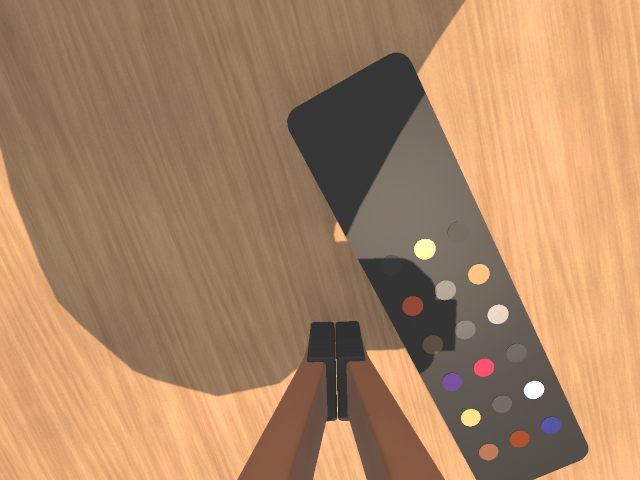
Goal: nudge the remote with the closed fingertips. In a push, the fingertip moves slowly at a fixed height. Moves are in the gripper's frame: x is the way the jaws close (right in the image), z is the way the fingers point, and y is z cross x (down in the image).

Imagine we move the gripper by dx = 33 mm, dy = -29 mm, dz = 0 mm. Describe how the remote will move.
It slides, and turns clockwise by about 20° (seen from above).

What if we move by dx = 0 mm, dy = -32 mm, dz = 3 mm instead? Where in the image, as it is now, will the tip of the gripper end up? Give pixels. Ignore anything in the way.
(333, 262)

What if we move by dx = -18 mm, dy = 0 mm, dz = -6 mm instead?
(283, 358)

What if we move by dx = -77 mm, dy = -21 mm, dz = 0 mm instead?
(119, 300)

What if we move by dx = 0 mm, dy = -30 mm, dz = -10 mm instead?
(333, 279)
